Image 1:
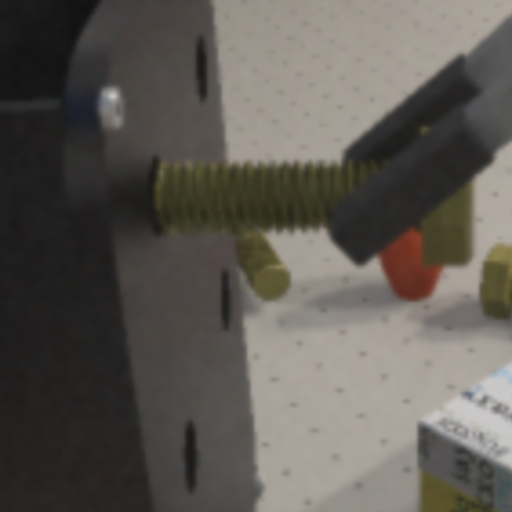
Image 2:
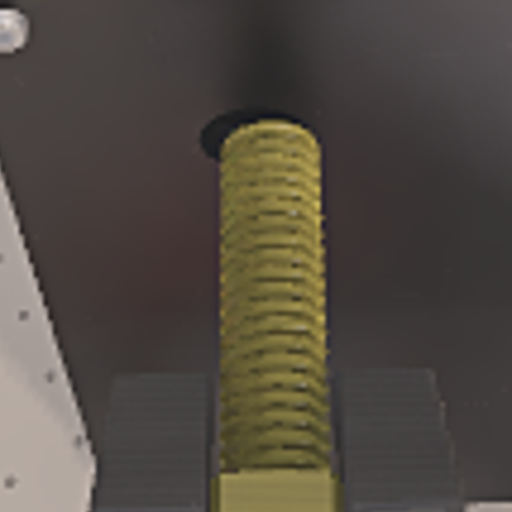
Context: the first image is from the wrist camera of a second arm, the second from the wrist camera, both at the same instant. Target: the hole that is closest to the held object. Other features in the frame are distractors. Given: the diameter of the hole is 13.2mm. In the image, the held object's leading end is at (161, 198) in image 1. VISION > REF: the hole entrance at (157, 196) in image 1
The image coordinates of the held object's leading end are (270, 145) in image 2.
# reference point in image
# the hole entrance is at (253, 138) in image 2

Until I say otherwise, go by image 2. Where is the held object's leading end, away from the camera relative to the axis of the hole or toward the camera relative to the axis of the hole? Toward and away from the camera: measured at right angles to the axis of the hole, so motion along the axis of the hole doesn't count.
away
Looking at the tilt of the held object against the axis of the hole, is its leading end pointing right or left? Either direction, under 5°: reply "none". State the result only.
none
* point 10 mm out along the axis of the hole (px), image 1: (220, 194)
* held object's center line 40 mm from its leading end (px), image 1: (418, 196)
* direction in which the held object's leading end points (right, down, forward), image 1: [-1.00, 0.00, 0.06]
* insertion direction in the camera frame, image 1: [-1.00, 0.02, 0.06]
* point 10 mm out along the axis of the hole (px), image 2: (255, 216)
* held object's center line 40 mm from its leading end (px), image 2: (275, 502)
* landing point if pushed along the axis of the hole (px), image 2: (270, 144)
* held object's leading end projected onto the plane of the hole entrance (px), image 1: (160, 198)
